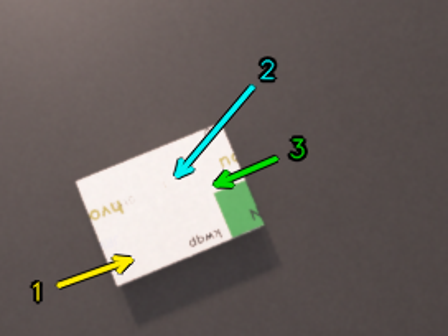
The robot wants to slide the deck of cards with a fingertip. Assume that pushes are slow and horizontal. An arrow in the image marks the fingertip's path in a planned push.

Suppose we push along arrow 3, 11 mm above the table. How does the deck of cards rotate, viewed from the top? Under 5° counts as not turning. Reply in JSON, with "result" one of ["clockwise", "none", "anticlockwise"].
{"result": "none"}
